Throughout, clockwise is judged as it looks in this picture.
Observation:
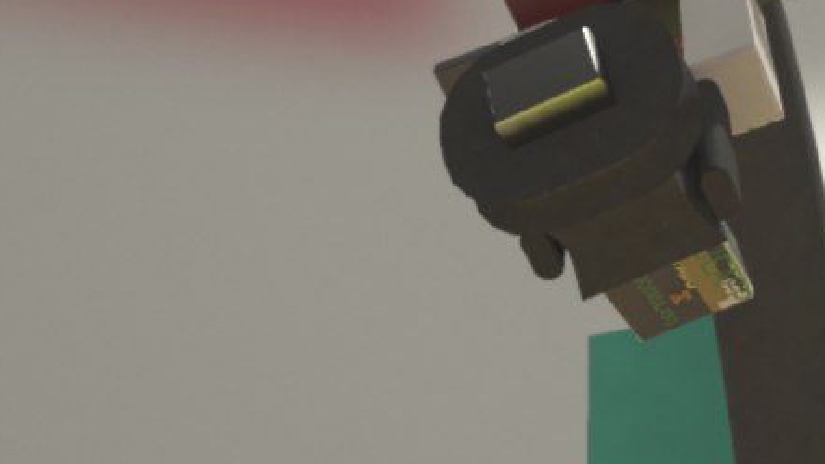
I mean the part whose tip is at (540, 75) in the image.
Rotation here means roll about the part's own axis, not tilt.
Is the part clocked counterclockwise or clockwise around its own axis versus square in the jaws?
counterclockwise
